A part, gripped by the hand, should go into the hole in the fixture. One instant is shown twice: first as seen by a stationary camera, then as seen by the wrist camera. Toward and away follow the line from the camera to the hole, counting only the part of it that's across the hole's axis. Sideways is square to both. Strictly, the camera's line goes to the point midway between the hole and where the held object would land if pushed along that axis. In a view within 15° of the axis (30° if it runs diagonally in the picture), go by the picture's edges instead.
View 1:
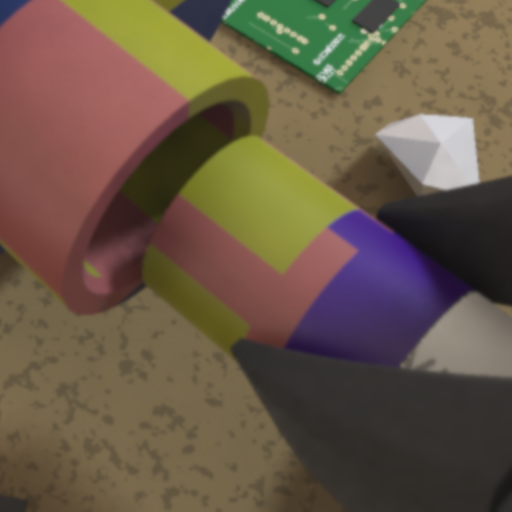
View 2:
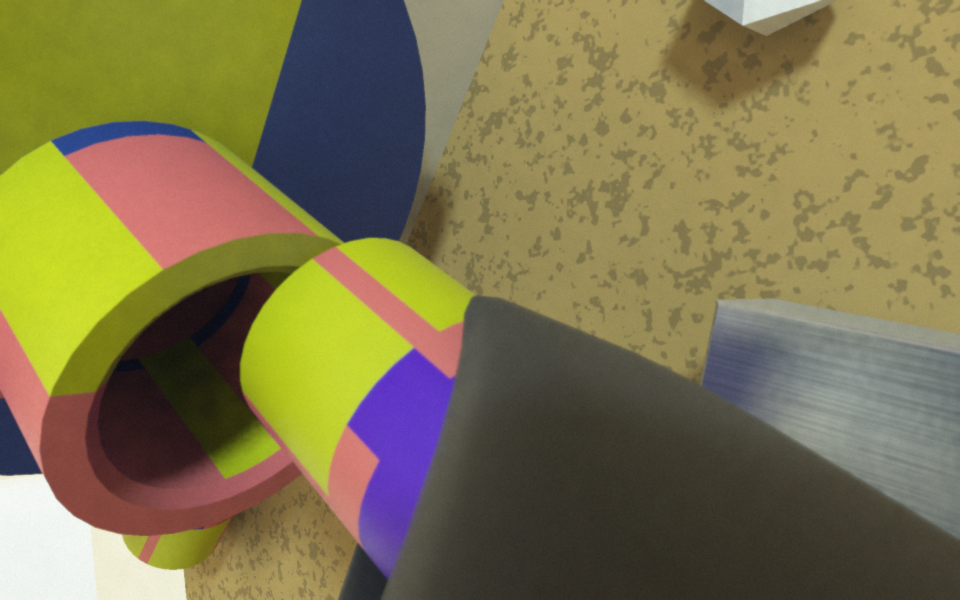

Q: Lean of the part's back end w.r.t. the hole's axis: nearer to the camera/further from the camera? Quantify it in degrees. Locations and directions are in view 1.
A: 1° nearer
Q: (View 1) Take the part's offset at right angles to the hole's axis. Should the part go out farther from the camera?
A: No
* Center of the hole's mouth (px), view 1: (170, 198)
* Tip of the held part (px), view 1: (205, 212)
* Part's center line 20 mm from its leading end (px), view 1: (295, 282)
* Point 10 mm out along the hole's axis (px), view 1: (215, 237)
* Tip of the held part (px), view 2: (345, 337)
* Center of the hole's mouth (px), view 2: (245, 393)
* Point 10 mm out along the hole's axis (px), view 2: (283, 438)
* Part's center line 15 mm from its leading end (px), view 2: (406, 395)
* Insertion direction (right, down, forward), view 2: [-0.67, -0.51, 0.54]
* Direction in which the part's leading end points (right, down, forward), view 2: [-0.66, -0.50, 0.57]
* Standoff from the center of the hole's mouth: 0.7 mm
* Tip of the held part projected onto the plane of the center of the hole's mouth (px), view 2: (342, 335)
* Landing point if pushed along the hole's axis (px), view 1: (201, 210)
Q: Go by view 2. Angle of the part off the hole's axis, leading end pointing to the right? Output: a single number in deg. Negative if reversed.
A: 0
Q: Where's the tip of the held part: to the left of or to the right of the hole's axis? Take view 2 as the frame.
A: Right
